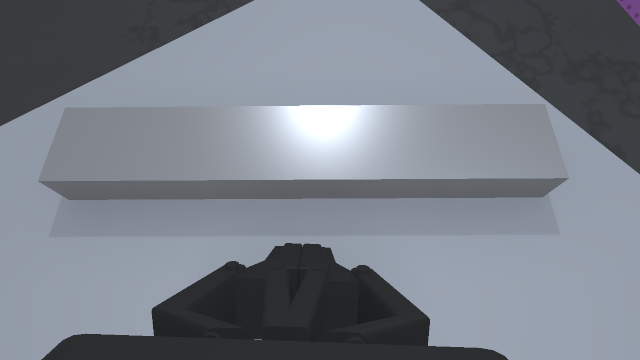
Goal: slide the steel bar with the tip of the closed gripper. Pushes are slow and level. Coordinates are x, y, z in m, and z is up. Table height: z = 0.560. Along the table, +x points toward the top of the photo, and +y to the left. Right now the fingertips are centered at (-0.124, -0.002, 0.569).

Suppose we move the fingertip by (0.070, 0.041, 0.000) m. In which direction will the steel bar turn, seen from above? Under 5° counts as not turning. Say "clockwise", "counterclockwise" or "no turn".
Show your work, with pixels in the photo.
The push goes from (302, 272) to (221, 129).
In the photo, it goes mostly up.
The center of mass is at (303, 152).
The push's line passes left of the center of mass.
Pushing up, left of the center of mass, turns it clockwise.
Answer: clockwise

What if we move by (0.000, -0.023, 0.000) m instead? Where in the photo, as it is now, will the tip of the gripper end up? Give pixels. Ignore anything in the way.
(359, 272)

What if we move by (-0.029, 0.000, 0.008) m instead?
(299, 352)
